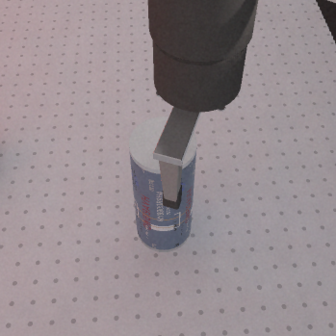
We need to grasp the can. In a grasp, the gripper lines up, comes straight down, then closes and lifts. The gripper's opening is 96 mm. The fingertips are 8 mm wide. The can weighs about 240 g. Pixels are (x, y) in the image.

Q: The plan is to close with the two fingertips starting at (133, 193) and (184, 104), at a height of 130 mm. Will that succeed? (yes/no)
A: yes
